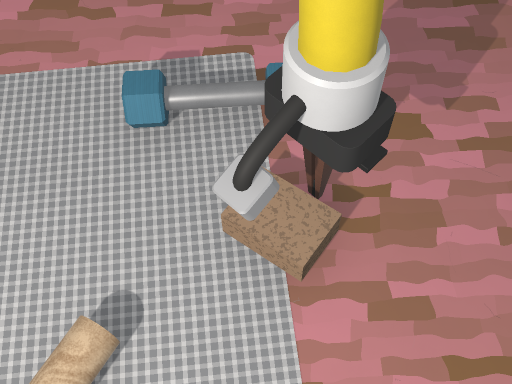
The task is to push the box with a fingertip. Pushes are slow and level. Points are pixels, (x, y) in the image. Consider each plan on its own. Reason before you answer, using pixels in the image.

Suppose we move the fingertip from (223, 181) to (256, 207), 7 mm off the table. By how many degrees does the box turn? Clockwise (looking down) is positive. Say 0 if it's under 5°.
Center of mass: (280, 222)
The line of the push goes through the center of mass.
That leaves almost no lever to turn it.
Answer: 0

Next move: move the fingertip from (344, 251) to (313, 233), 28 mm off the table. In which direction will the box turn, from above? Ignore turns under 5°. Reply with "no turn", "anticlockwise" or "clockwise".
Center of mass: (280, 222)
Looking along the push, its line passes 1 mm right of the center of mass.
That leaves almost no lever to turn it.
Answer: no turn

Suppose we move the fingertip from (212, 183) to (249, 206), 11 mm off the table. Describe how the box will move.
Center of mass: (280, 222)
The line of the push goes through the center of mass.
That leaves almost no lever to turn it.
Answer: It slides along with almost no turn.
